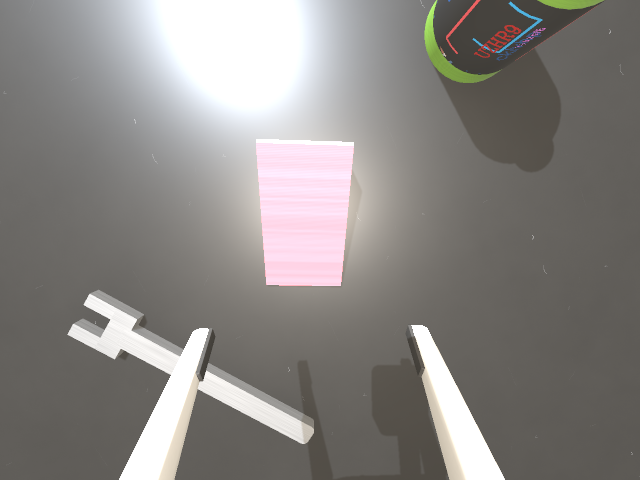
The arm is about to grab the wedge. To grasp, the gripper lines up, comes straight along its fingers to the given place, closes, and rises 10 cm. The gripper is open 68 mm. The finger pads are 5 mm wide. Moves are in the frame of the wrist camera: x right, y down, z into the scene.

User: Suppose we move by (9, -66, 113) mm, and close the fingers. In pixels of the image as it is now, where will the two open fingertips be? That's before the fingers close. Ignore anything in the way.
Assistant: (280, 193) and (374, 192)

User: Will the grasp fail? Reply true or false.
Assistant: true

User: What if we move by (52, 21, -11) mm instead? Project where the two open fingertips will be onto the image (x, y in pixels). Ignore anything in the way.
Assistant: (366, 407) and (577, 402)

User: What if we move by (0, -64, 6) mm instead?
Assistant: (220, 154) and (401, 154)

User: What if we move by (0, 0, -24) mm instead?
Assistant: (183, 358) and (430, 353)

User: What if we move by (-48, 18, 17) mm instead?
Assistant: (110, 363) and (278, 360)

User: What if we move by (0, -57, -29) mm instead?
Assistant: (174, 143) and (438, 143)

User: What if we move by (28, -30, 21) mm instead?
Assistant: (299, 245) and (458, 243)

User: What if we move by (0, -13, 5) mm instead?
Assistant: (219, 293) and (402, 291)

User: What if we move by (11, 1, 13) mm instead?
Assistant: (254, 324) and (425, 321)
